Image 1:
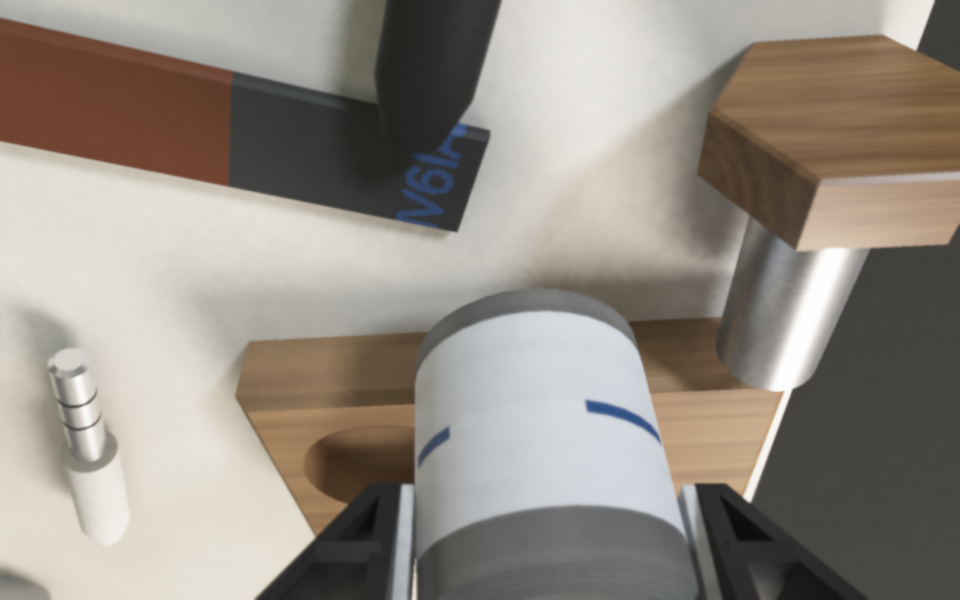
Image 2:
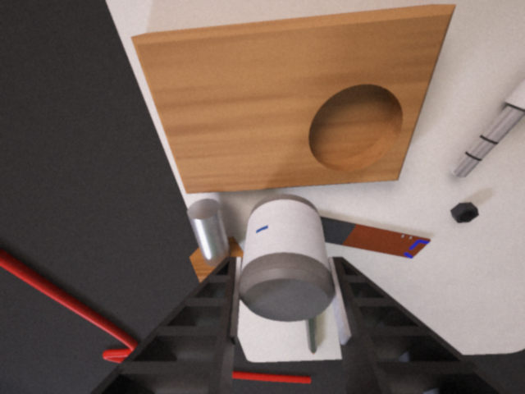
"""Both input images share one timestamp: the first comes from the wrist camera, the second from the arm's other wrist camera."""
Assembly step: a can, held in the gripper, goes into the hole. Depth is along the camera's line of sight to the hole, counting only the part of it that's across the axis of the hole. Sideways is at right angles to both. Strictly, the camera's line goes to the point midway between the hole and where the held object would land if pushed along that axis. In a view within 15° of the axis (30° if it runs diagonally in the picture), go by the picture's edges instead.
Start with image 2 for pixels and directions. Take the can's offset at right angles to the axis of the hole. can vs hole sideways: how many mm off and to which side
34.5 mm, left
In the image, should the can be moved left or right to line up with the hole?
Right
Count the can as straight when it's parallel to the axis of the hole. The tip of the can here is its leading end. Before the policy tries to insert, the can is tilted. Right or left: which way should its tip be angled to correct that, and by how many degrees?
Left, 3 degrees
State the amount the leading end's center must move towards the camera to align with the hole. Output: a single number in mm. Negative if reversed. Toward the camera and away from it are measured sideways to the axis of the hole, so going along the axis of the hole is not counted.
28.1
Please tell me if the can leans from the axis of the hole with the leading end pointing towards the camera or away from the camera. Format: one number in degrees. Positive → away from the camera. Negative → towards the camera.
1
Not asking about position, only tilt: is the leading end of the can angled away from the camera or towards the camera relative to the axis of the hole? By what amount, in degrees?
Away, 1°
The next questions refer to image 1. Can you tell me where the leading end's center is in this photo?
(524, 351)
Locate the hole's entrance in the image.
(391, 472)
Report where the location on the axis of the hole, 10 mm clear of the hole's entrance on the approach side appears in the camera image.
(386, 524)
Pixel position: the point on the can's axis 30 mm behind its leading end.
(550, 561)
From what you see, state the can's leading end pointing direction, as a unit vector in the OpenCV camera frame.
[-0.06, -0.75, 0.66]
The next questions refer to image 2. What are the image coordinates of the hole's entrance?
(354, 133)
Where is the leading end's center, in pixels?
(284, 218)
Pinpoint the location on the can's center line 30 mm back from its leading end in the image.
(285, 279)
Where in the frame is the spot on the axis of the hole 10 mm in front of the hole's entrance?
(363, 146)
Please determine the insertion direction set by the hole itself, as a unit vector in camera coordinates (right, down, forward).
[0.00, -0.63, 0.78]
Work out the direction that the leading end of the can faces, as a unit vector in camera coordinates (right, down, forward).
[0.06, -0.62, 0.78]
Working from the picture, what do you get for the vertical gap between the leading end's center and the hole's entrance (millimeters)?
2.5 mm
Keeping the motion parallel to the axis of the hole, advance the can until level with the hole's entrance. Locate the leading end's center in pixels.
(283, 214)
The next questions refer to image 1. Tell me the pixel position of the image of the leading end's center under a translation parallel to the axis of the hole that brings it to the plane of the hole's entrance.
(523, 338)
